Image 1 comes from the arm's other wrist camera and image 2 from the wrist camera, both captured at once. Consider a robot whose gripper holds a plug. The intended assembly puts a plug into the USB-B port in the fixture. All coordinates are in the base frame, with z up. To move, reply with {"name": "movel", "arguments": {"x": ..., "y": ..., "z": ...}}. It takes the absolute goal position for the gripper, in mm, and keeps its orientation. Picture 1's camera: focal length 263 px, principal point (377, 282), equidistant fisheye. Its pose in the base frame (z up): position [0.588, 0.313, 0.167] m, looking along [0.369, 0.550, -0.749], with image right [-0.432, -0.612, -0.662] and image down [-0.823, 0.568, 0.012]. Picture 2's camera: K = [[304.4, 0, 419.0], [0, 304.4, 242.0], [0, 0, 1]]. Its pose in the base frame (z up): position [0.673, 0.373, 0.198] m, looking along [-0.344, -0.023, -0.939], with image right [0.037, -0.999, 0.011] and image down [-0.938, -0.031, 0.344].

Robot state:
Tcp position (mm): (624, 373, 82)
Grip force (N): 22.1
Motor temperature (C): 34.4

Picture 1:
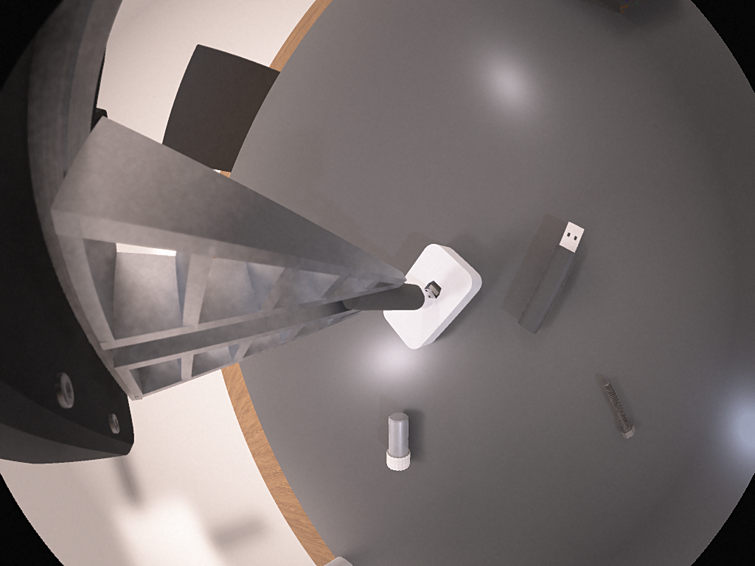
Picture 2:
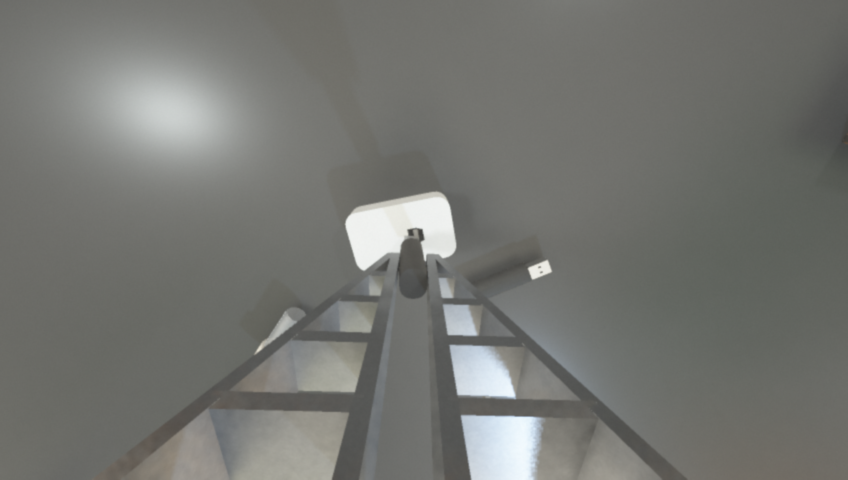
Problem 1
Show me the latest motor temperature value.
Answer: 34.4 C
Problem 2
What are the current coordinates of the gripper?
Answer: (624, 373, 82)
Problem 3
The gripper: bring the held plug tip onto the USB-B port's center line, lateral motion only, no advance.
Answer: {"name": "movel", "arguments": {"x": 627, "y": 370, "z": 82}}
